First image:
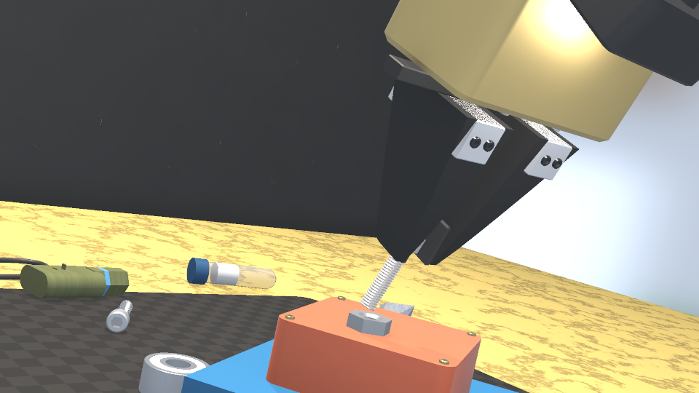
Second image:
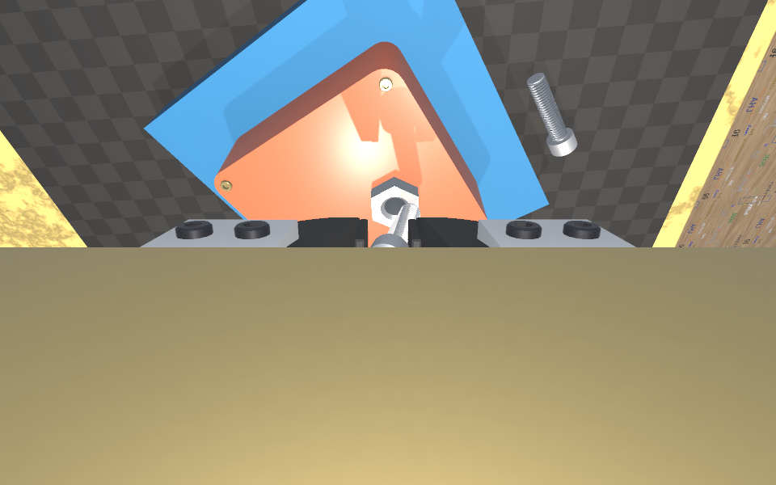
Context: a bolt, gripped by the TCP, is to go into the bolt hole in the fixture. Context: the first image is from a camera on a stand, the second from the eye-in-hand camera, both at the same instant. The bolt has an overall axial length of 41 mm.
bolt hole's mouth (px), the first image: (370, 316)
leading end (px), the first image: (366, 306)
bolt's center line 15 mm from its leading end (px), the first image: (384, 278)
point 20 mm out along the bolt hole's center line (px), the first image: (379, 274)
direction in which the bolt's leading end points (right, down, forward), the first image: [-0.53, 0.84, 0.10]
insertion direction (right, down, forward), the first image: [-0.21, 0.98, 0.06]
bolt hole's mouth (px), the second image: (395, 208)
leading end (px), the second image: (410, 212)
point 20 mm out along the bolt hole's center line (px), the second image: (395, 242)
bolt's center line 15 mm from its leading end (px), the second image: (402, 228)
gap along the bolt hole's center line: 5.3 mm
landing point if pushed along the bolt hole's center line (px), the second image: (410, 204)
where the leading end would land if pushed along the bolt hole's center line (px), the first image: (364, 317)

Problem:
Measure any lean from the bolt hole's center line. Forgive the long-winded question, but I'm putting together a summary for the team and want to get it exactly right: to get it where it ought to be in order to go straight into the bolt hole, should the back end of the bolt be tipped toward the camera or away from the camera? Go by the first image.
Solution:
Away

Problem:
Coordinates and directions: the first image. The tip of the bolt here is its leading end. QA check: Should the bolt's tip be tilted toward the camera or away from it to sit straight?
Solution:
The tip should be tilted 1.6° toward the camera.

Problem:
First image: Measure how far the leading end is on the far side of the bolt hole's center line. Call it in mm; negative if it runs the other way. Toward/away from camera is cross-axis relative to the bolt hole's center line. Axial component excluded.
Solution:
-5.5

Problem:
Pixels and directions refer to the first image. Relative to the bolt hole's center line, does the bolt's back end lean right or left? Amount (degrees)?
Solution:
20.2° right

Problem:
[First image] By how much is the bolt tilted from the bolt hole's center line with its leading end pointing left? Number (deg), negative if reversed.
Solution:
20.2

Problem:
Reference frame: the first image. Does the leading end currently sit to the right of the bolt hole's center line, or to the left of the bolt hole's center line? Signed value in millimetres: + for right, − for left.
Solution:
-2.8

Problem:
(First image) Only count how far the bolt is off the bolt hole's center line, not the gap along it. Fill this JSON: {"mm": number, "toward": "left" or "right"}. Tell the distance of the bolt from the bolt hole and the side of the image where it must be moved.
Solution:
{"mm": 2.8, "toward": "right"}

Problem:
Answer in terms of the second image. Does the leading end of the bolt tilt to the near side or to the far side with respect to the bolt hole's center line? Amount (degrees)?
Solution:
16.0° to the far side

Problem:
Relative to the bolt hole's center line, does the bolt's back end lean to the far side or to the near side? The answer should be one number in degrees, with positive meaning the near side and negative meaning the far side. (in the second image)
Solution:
16.0
